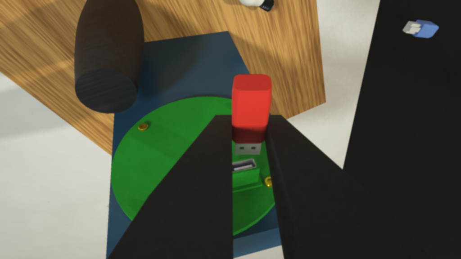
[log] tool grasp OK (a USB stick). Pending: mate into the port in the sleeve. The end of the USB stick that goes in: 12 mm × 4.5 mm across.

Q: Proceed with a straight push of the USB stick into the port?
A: No. Tilt the USB stick's tail end 3° away from the camera, pivoting on its tip. Turn it 14° counterclockwise, as seen from its tail end. Move the USB stick 1.7 mm left and 0.6 mm away from the camera. Then guide it straight in.
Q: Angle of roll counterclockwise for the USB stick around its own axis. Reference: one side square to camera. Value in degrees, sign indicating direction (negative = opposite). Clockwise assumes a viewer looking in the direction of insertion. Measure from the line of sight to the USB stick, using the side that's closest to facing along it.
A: 6
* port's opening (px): (242, 165)
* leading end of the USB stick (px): (246, 151)
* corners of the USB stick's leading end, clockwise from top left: (234, 147), (259, 147), (259, 154), (234, 154)
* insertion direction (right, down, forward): [0.01, 0.67, 0.74]
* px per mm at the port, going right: 1.9
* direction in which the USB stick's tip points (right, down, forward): [0.00, 0.63, 0.78]
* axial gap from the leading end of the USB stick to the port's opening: 12.9 mm
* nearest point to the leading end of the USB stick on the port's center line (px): (243, 149)
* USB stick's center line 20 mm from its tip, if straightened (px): (248, 121)
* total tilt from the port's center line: 4°
